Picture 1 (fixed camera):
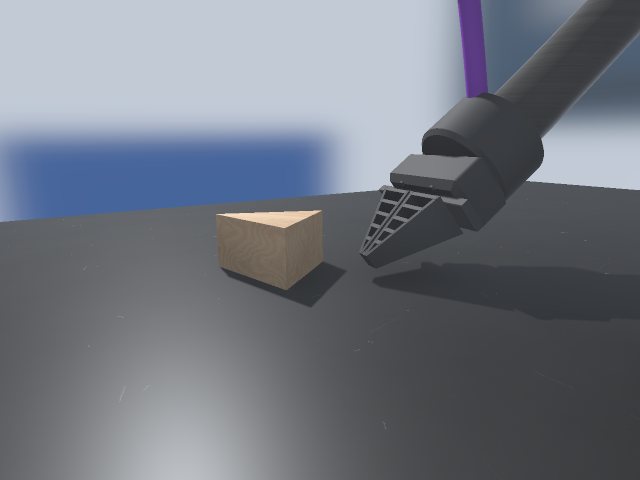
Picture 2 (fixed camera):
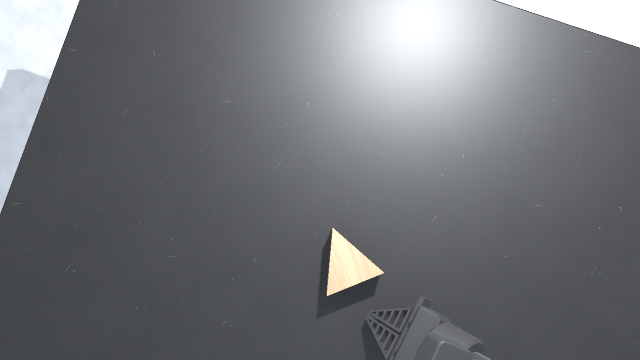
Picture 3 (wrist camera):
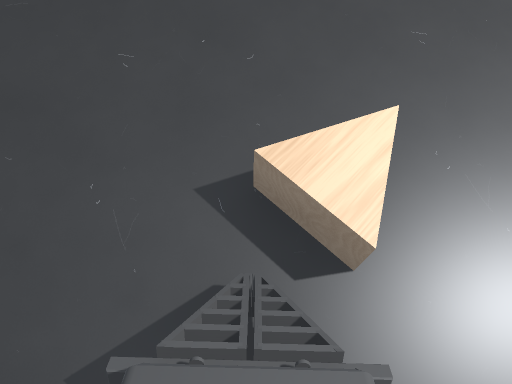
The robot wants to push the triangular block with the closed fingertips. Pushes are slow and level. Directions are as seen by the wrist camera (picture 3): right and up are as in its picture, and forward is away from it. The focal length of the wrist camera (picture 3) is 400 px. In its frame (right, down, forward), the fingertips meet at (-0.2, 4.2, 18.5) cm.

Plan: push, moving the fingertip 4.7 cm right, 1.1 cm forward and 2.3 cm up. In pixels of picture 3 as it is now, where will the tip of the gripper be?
(347, 231)

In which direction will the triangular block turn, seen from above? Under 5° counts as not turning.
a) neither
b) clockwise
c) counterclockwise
c

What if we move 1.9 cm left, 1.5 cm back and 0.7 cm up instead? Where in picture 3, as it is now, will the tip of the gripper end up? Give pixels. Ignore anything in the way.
(208, 273)

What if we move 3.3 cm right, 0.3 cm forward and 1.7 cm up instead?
(322, 245)
